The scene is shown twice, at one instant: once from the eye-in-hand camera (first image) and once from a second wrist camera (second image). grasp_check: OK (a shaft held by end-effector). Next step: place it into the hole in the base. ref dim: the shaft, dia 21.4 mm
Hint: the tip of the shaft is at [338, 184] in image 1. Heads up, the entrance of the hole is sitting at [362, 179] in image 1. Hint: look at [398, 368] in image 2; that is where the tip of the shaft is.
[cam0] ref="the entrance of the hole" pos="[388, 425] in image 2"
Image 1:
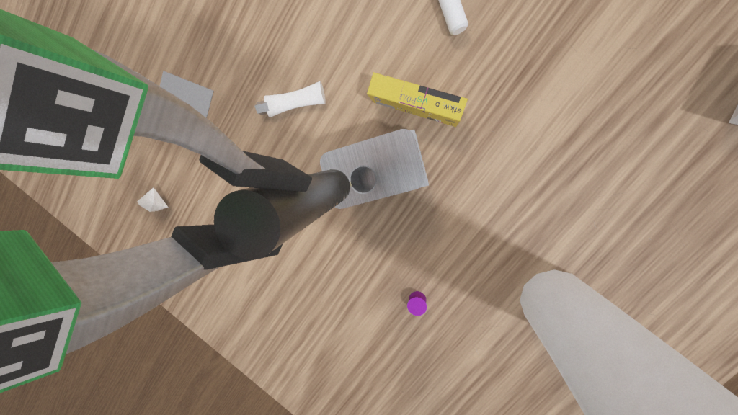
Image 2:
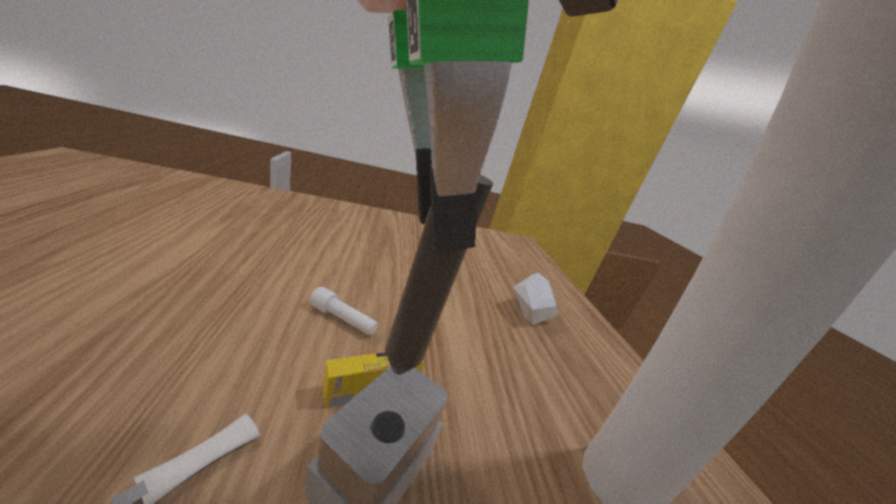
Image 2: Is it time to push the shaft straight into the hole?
No. Tilt the shaft's rear end 4° left, pivoting on its tip. Move the shaft 3 mm right and 4 mm away from the camera. Then guide it straight in.
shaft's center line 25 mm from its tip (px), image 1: [327, 189]
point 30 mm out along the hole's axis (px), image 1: [354, 181]
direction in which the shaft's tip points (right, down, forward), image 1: [0.15, -0.18, 0.97]
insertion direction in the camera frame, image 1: [0.19, -0.13, 0.97]
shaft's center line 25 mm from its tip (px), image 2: [410, 335]
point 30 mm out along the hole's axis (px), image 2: [397, 392]
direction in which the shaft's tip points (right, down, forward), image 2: [-0.31, 0.85, 0.42]
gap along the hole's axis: 54 mm
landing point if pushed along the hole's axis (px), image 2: [383, 430]
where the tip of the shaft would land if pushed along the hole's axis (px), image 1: [357, 181]
